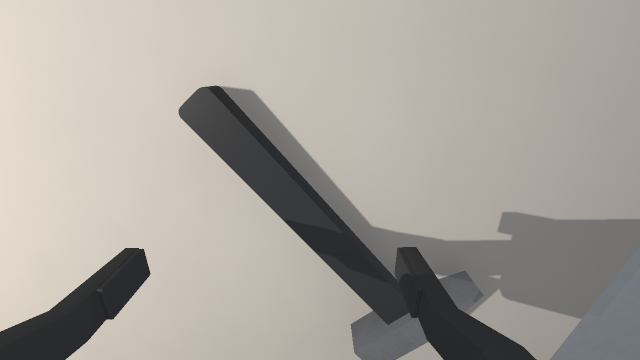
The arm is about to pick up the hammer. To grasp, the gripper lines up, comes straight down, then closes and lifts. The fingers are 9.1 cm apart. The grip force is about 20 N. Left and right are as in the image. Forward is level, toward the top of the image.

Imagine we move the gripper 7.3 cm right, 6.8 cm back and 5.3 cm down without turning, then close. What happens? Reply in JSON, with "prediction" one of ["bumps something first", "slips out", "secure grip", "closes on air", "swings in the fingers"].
{"prediction": "secure grip"}

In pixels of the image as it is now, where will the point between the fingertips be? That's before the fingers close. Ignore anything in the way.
[406, 296]

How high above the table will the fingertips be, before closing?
0.5 cm

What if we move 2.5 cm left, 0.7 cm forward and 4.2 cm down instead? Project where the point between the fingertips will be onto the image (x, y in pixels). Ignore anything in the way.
[234, 196]

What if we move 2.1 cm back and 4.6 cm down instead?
[287, 240]

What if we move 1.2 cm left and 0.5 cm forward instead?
[237, 250]

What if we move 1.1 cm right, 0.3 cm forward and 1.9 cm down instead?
[303, 227]

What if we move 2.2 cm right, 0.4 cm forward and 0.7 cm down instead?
[331, 241]

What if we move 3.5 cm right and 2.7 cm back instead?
[363, 316]
